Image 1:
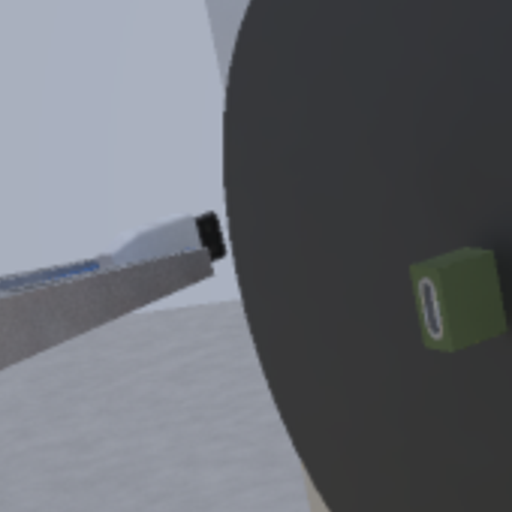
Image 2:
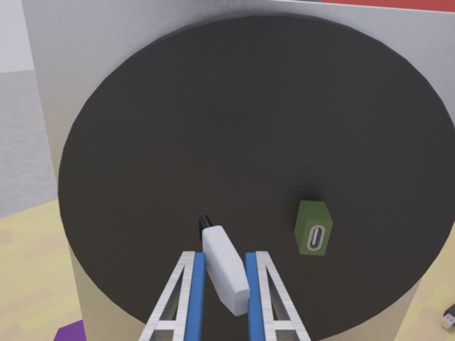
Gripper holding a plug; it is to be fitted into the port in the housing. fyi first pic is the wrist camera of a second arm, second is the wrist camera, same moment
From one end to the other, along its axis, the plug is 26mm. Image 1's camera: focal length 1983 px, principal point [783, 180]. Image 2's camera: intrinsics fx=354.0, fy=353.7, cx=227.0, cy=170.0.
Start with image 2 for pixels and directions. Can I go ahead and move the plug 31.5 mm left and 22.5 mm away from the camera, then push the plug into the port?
No. That move goes the wrong way. Swing the plug's rear end 20° left and 4° toward the camera, pivoting on its tip. Roll it 4° clockwise, as seen from its rear end. Move the plug 31.5 mm right and 22.5 mm away from the camera. Then push it straight in.
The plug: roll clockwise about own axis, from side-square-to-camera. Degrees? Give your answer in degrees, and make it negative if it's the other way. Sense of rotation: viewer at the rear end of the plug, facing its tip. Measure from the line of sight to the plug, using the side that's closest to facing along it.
19
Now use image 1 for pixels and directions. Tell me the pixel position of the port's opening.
[431, 308]
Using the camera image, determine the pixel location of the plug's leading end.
[217, 234]
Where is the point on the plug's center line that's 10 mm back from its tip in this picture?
[177, 249]
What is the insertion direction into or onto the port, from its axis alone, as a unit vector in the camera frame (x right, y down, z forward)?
[0.71, -0.24, 0.66]
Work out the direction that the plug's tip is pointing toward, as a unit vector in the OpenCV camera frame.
[0.42, -0.23, 0.88]
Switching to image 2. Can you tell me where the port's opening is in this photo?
[315, 238]
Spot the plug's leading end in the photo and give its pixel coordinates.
[203, 227]
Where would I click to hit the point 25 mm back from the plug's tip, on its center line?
[240, 299]
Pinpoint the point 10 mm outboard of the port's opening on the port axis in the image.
[323, 259]
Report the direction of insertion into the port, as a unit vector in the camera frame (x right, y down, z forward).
[0.00, -0.48, 0.88]
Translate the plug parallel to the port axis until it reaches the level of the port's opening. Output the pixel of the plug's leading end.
[206, 193]
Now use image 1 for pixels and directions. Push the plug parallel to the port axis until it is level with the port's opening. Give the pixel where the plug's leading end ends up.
[300, 210]
